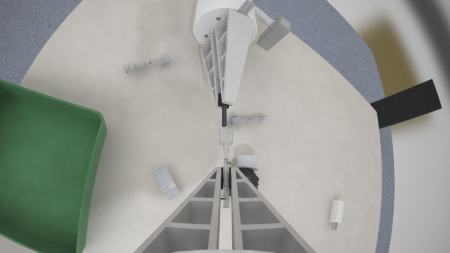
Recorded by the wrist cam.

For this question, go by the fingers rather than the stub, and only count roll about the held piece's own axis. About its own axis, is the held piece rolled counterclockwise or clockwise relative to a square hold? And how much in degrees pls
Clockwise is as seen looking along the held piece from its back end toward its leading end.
Hard to tell from this view: somewhere between 16° clockwise and 16° counterclockwise. I'd look again from closer, or from another side.
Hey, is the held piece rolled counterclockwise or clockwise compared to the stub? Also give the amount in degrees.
Hard to tell from this view: probably between 22° counterclockwise and 54° counterclockwise. A closer look or another angle would help.
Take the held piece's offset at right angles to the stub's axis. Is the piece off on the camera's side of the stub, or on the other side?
the camera's side
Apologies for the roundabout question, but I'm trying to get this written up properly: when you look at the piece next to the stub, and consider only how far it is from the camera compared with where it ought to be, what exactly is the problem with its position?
It's too close to the camera
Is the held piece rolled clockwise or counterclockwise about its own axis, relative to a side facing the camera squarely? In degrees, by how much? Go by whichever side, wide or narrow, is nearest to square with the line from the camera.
Hard to tell from this view: probably between 7° clockwise and 25° counterclockwise. A closer look or another angle would help.
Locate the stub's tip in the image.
[224, 126]
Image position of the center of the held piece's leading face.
[226, 131]
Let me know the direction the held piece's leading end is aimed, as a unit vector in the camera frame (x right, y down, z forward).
[0.01, -0.94, 0.33]
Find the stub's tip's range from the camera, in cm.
19.1 cm
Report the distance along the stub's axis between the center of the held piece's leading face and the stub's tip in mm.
10.0 mm
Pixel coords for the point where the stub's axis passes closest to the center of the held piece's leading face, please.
[224, 136]
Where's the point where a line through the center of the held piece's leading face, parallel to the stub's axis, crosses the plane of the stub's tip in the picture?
[226, 120]
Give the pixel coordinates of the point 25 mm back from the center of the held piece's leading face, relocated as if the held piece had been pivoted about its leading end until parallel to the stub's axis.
[226, 159]
